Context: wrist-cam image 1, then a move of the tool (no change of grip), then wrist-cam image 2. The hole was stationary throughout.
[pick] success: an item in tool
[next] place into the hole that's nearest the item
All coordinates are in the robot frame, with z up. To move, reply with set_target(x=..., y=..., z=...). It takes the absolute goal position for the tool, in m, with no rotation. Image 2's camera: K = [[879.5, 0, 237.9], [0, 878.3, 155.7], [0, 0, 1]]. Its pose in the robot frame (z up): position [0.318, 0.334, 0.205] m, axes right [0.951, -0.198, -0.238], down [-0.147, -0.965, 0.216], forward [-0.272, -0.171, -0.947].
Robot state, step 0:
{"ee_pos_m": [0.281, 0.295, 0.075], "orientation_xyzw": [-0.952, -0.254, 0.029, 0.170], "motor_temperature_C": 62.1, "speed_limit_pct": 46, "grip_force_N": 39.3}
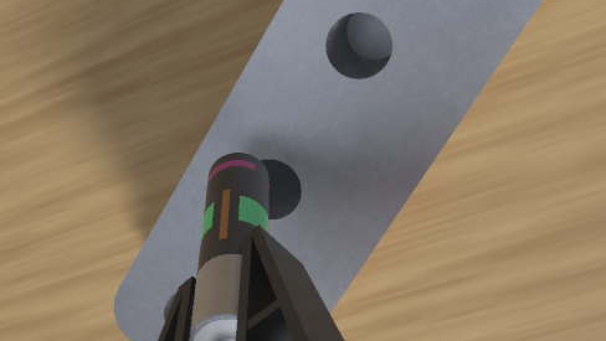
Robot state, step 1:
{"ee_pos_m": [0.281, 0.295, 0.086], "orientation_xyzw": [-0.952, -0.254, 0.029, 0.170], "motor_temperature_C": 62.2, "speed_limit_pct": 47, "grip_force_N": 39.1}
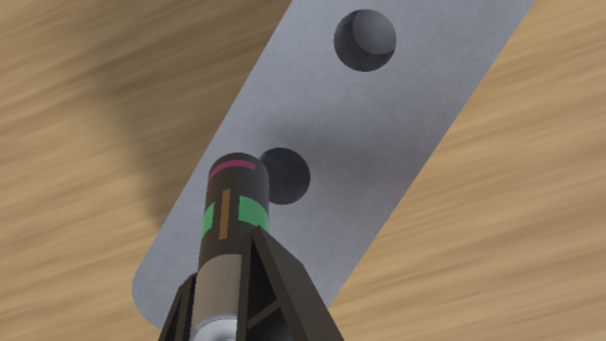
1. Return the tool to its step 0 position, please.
set_target(x=0.281, y=0.295, z=0.075)
